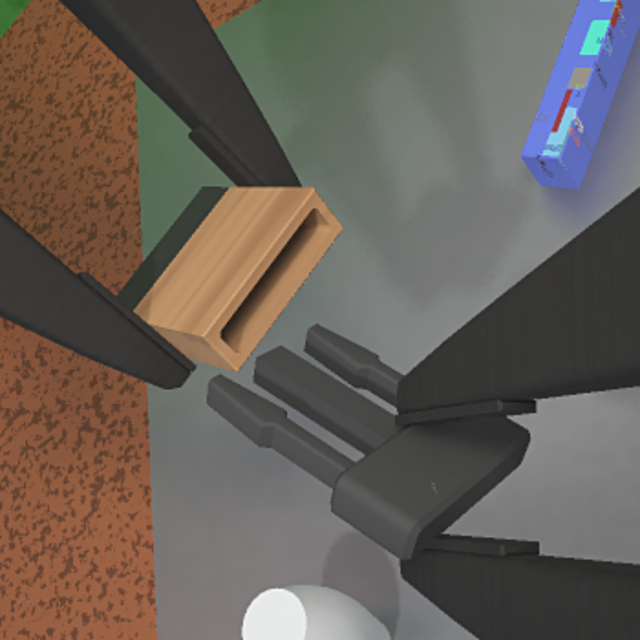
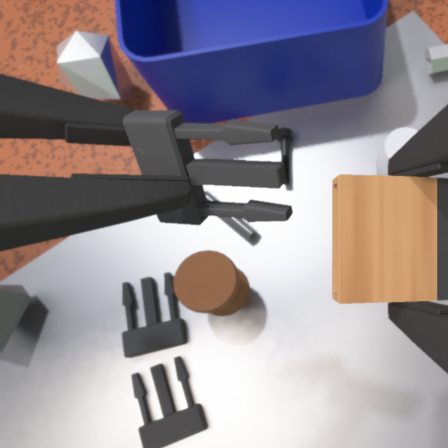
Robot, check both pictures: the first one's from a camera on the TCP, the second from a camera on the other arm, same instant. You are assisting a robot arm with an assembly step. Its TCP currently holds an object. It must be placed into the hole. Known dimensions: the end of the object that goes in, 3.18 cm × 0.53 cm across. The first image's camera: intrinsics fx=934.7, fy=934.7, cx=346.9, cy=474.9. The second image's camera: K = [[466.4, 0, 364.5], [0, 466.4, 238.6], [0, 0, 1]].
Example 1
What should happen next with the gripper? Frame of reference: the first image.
Swing the object's back end 17 degrees toward the top of the picture and 22 degrees nearer to the camera, pivoting on its leading end. Twist it 34 degrees anticlockwise, as seen from its back end. Shift the object 1.52 cm toward the top of the picture and 1.05 cm further from the camera. Then slide it straight in.
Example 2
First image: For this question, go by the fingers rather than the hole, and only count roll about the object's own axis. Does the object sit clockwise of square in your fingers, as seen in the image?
No
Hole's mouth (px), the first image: (276, 280)
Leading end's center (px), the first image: (264, 362)
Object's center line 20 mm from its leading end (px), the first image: (352, 417)
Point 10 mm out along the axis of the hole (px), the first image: (307, 284)
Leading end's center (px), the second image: (282, 175)
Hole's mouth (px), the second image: (335, 239)
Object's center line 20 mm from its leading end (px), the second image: (220, 172)
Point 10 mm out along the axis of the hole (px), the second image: (301, 239)
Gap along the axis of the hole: 1.56 cm
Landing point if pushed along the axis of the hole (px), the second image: (335, 177)
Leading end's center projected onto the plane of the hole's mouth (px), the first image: (218, 350)
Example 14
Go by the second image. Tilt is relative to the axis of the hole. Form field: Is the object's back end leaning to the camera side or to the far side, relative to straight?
The back end leans 27° to the far side.
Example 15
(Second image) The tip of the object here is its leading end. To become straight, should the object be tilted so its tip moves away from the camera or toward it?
It should be tilted so its tip moves away from the camera.
